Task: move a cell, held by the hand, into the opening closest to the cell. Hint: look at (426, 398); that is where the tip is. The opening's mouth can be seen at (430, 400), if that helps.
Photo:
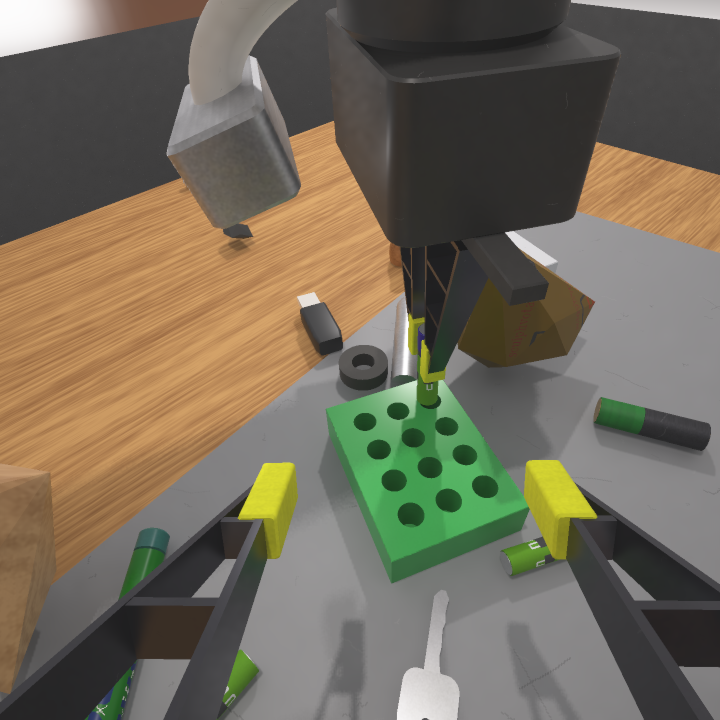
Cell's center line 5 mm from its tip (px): (427, 391)
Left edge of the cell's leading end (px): (416, 397)
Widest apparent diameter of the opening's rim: 22 px
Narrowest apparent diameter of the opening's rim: 17 px
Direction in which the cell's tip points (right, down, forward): [0.06, 0.76, 0.65]
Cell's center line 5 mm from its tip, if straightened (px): (427, 391)
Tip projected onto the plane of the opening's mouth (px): (426, 399)
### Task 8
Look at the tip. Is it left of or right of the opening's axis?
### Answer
Left
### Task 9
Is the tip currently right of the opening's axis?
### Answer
No
